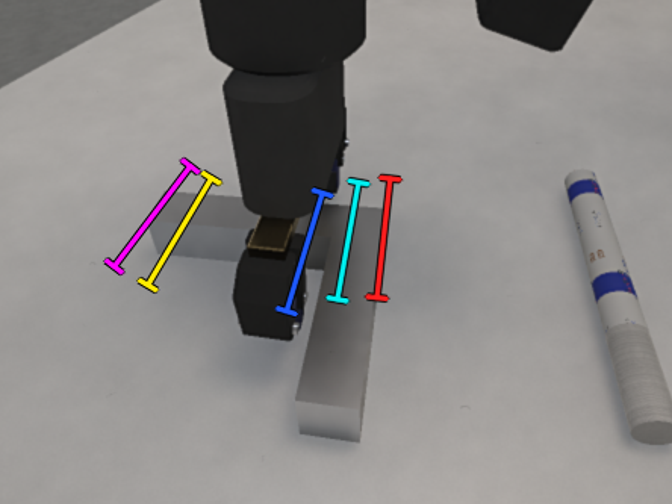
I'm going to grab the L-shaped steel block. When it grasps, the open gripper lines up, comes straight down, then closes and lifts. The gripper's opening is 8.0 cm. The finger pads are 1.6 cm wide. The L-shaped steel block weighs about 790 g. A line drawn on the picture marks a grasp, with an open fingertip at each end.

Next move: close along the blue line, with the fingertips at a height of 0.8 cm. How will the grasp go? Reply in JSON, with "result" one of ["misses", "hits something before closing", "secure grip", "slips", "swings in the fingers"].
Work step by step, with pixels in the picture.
Open fingertips: (286, 311) and (322, 193)
Way in: clear.
The fingers overlap it by 1.5 cm from their tips.
Width at the pads: 2.2 cm
Once gripped, the pads press on it head-on.
Weight: about 790 g
Center of mass: (296, 267), 2.1 cm horizontally from the middle of where it's gripped
The pads can hold that.
Answer: {"result": "secure grip"}
